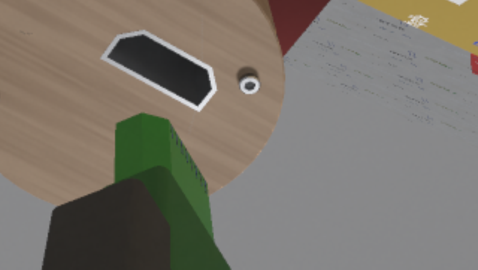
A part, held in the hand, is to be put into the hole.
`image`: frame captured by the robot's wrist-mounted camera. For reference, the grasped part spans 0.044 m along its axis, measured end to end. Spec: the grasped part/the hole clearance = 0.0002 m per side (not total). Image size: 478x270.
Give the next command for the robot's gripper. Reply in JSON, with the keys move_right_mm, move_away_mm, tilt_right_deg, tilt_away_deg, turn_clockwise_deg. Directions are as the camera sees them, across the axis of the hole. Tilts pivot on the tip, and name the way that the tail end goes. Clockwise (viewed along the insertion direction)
{"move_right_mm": 0.0, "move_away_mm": 0.1, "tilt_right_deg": -1, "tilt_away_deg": -1, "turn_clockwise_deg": -31}
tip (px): x=166, y=159
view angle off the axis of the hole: 33.6°
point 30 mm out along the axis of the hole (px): x=166, y=162
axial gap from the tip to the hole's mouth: 29.3 mm
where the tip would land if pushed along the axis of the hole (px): x=164, y=66
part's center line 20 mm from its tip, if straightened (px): x=168, y=245
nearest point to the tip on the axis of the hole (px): x=166, y=160
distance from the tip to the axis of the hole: 0.1 mm
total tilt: 1.7°
